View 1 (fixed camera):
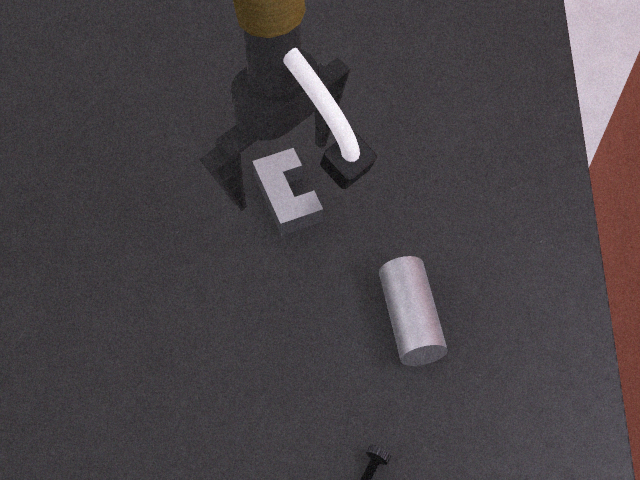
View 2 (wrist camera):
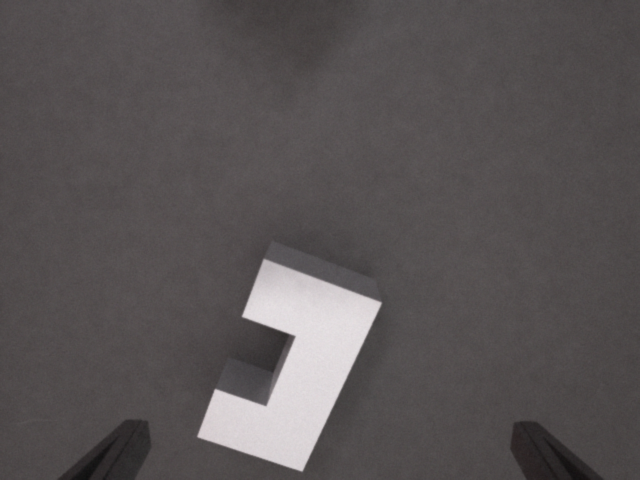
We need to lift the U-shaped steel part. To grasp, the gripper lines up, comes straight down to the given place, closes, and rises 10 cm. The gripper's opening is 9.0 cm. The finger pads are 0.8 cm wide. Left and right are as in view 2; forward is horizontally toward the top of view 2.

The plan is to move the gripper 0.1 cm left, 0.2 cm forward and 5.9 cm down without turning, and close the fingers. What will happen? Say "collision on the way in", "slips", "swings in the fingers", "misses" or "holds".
holds

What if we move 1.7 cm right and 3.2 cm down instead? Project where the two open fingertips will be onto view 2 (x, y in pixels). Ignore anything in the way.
[241, 362] and [522, 363]
